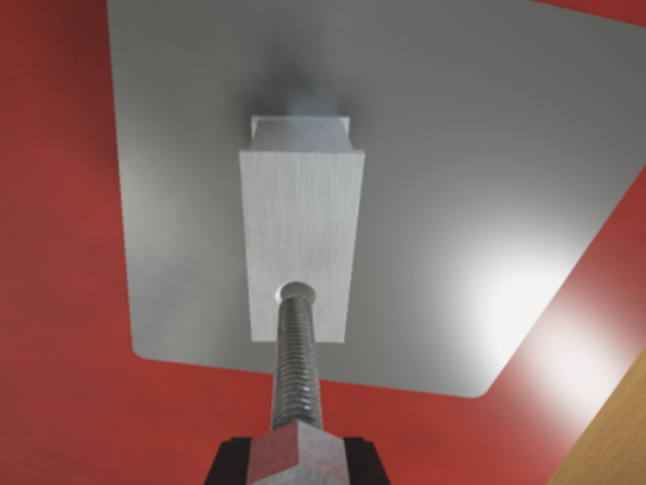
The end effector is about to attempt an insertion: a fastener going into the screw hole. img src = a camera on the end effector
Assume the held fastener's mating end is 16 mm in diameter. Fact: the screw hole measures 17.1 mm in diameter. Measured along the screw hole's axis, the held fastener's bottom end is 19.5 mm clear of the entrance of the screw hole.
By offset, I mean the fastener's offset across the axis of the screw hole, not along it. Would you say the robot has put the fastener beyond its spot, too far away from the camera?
No
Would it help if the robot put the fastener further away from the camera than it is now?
Yes
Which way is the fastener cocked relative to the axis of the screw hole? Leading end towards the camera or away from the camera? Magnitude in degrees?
away, 9.9°
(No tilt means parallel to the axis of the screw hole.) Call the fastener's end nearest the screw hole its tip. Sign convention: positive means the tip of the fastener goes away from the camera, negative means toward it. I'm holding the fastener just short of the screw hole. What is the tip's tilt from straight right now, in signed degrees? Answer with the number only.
9.9
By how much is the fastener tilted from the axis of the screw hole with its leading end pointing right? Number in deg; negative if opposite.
-0.4
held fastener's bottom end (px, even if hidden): (295, 308)
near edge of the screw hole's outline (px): (295, 283)
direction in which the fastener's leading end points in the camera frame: [-0.01, -0.41, 0.91]
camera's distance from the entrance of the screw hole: 20.5 cm
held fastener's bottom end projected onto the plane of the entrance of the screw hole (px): (295, 283)
